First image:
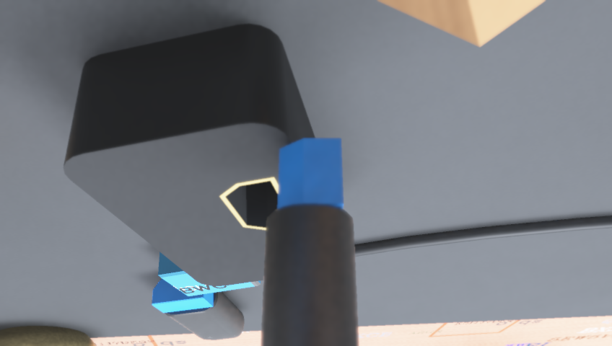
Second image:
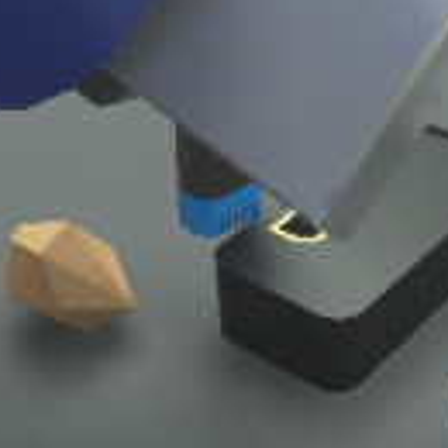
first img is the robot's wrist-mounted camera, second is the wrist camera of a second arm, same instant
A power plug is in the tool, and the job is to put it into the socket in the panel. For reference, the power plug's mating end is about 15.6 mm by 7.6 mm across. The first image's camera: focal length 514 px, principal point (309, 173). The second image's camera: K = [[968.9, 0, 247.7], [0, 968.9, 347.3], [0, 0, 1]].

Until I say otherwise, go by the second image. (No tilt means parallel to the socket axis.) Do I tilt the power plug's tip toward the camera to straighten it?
Yes.
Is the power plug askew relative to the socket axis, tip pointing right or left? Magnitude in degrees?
4° left
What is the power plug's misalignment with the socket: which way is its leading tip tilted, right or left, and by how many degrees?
Left, 4 degrees
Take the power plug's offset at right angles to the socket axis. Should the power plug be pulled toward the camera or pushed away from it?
pushed
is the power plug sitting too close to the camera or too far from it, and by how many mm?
too close to the camera, 3.5 mm
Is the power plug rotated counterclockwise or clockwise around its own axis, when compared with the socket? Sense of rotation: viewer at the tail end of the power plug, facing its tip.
clockwise
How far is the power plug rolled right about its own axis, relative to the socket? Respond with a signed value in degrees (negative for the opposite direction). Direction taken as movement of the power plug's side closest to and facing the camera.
-11
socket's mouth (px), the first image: (259, 207)
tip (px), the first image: (309, 169)
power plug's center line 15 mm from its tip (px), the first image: (309, 277)
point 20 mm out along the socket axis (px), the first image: (264, 332)
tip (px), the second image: (225, 217)
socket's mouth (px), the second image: (318, 215)
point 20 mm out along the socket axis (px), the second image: (318, 120)
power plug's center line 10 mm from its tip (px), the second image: (225, 172)
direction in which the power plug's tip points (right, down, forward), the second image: [-0.02, 0.70, 0.71]
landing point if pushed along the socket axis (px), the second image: (226, 230)
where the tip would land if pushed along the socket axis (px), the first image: (308, 151)
